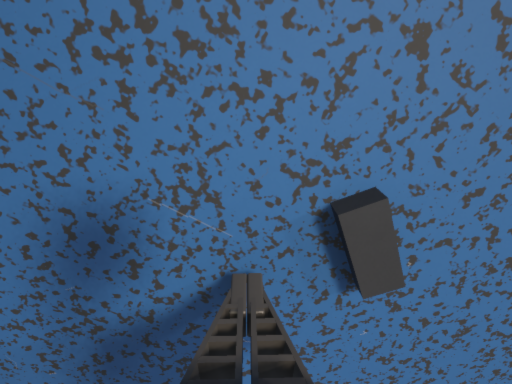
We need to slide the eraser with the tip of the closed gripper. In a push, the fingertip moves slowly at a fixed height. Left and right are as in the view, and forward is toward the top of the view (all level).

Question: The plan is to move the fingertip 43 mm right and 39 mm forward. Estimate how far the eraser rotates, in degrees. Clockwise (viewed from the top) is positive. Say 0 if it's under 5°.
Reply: 27
